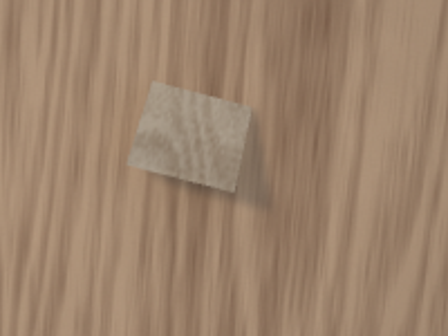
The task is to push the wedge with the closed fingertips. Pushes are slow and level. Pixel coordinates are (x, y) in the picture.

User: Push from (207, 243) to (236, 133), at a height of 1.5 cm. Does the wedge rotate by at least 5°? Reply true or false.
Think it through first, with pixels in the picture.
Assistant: In the picture, it goes mostly up.
The center of mass is at (189, 146).
The push's line passes right of the center of mass.
Pushing up, right of the center of mass, turns it counterclockwise.
Answer: true
